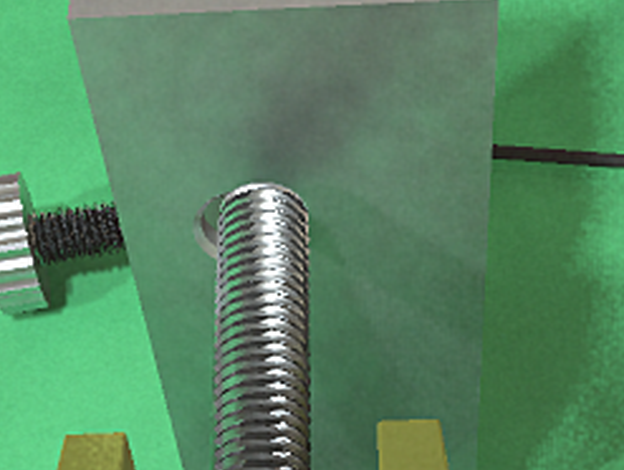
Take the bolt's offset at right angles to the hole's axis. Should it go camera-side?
No.
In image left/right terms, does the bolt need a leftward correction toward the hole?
Yes
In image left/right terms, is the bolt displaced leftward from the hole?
No
